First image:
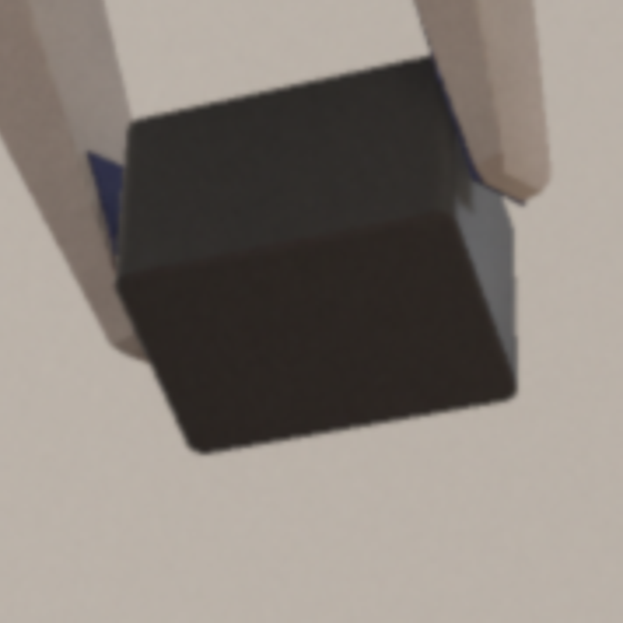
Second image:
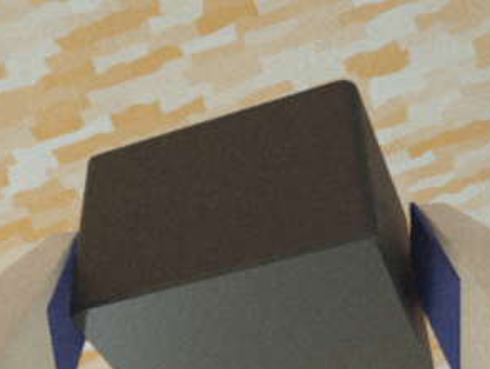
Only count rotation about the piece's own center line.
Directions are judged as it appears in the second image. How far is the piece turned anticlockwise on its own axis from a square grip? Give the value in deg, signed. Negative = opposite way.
18
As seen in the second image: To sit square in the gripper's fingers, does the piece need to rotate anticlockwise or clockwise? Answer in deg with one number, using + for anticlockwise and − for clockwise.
-18
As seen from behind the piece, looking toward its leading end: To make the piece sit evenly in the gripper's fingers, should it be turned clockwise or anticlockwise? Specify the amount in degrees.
clockwise, 18°
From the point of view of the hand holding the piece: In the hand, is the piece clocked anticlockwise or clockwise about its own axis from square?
anticlockwise
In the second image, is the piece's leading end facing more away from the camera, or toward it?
away
